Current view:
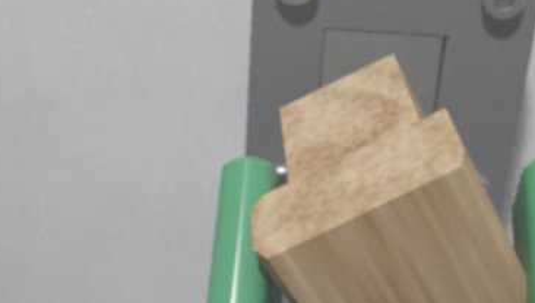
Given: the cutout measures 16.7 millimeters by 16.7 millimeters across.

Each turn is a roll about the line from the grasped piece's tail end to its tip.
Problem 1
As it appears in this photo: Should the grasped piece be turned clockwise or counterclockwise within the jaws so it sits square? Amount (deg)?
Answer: Clockwise, 24°
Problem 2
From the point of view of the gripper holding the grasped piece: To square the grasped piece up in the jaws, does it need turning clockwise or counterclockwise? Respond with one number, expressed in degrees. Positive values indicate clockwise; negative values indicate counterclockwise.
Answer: 24
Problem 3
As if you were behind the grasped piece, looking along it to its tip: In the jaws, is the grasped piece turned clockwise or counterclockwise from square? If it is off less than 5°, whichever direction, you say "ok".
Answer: Counterclockwise
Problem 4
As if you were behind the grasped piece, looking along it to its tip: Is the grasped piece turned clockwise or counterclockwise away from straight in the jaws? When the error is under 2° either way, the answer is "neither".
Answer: Counterclockwise
